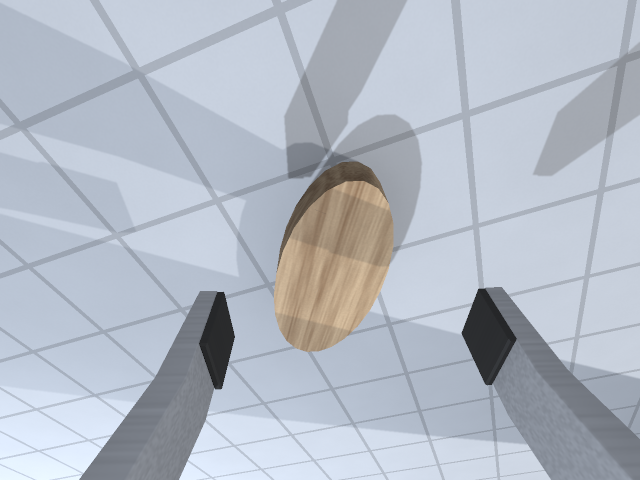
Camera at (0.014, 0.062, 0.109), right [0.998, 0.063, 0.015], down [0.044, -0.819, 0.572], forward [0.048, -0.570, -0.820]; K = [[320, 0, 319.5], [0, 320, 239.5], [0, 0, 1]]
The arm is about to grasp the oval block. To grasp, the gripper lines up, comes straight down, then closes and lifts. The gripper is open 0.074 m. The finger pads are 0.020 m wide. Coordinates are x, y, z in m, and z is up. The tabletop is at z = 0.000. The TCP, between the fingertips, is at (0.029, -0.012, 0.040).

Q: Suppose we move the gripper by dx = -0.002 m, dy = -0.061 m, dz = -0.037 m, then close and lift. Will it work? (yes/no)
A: no
